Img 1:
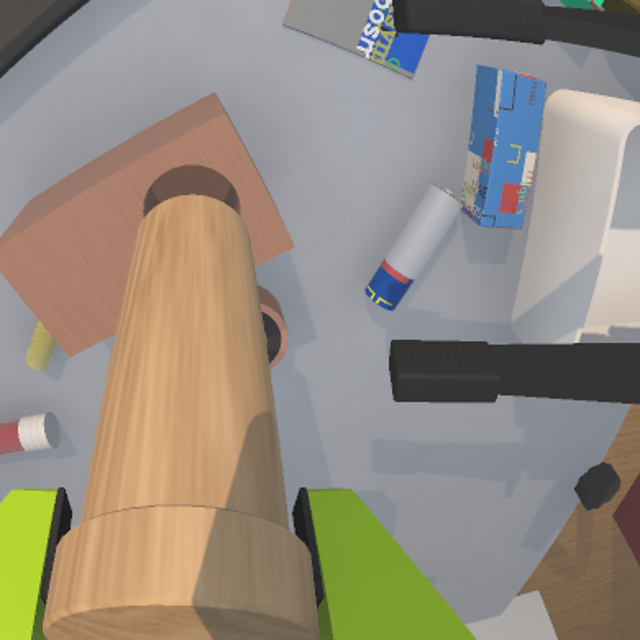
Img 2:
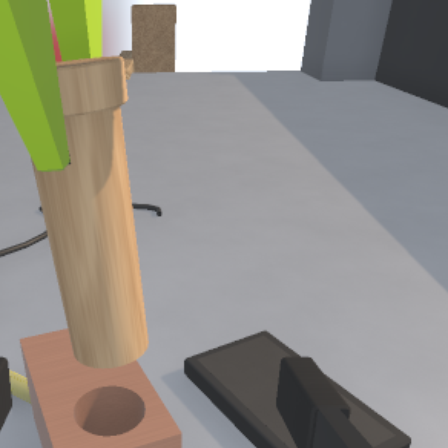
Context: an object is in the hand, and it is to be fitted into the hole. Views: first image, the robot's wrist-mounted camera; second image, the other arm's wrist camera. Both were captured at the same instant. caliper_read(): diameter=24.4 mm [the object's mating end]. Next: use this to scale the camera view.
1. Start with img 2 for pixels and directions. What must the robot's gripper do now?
Tilt the object's rear end 5° to the right and 3° nearer to the camera, pivoting on its tip. Move the object 1.8 mm to the left. Then slide it straight in.
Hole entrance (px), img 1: (191, 211)
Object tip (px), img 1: (192, 247)
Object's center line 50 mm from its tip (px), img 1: (187, 429)
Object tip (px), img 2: (110, 345)
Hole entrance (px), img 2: (109, 409)
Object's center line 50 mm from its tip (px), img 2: (85, 192)
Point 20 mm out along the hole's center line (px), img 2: (106, 365)
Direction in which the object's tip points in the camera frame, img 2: [0.11, 0.85, 0.52]
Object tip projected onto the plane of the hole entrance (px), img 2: (114, 409)
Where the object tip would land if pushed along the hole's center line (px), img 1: (191, 204)
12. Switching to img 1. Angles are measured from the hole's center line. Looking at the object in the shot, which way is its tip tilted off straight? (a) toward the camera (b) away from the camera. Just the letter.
a
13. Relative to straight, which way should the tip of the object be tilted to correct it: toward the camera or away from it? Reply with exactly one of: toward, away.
away
